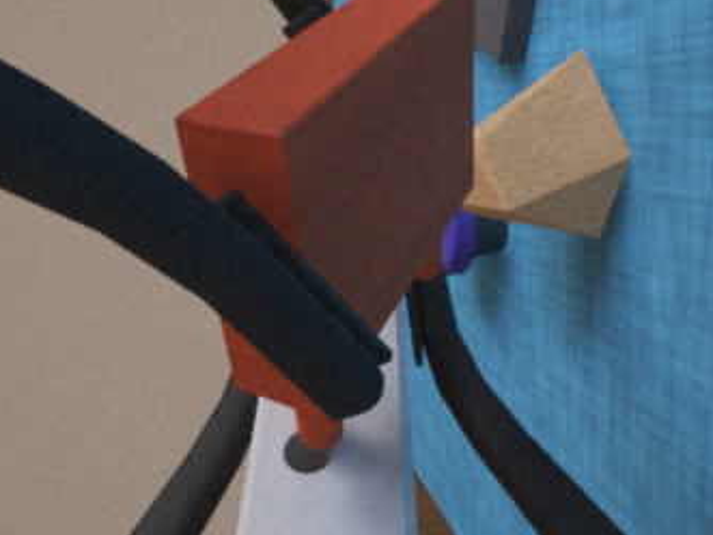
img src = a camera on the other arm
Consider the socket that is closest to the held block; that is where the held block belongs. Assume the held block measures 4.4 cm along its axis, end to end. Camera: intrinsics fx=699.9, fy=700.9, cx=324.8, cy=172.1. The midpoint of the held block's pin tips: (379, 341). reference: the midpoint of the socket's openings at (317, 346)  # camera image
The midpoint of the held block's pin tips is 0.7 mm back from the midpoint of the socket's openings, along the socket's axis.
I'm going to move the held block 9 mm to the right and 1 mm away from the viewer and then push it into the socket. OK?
Not yet. That move goes the wrong way. Twist the held block 25 degrees anticlockwise, as seen from its tail end. Move the held block 9 mm to the left and 1 mm away from the viewer. Then slide it straight in.
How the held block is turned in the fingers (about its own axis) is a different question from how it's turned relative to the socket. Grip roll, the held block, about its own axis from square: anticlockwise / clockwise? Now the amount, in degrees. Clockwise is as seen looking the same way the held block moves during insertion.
clockwise, 21 degrees
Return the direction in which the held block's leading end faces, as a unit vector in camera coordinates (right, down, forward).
[0.10, 0.86, 0.50]
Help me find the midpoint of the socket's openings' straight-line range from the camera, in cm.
10.0 cm
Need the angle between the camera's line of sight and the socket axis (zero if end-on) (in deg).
44 degrees
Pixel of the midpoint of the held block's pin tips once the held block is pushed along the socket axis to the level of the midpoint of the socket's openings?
(380, 345)
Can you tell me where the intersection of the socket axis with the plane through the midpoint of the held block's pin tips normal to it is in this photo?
(317, 342)
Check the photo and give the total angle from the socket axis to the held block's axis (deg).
2 degrees
